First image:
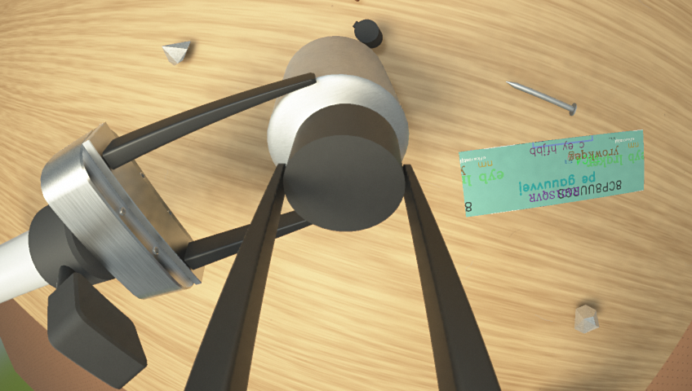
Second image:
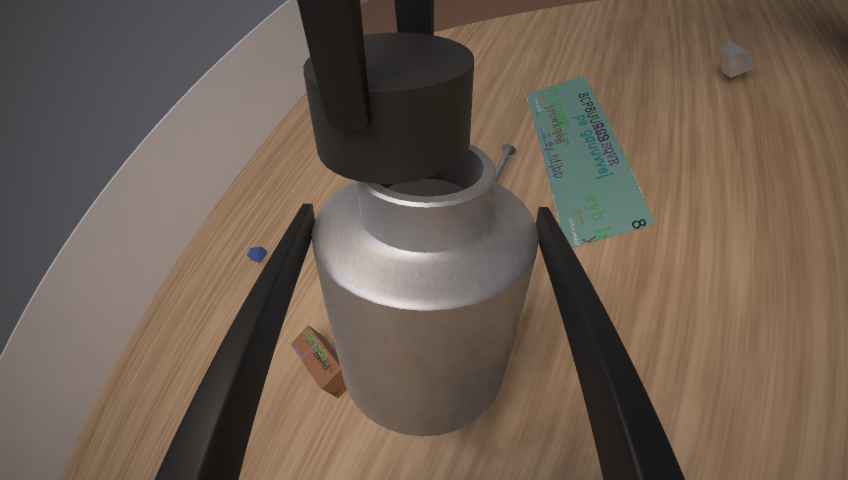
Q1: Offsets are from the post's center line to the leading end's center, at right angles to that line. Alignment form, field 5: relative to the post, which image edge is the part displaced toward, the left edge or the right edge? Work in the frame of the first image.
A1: Right edge

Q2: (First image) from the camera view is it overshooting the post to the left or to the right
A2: to the right

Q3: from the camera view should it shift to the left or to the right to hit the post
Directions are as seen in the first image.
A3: to the left

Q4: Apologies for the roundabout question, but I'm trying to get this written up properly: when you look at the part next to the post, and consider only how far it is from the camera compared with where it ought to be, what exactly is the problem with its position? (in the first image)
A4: It's too close to the camera

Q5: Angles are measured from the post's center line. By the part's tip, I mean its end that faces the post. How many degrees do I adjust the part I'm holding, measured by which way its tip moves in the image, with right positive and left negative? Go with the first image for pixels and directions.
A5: -5°

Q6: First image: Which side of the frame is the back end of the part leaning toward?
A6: Left

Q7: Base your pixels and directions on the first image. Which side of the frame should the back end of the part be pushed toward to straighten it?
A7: Right
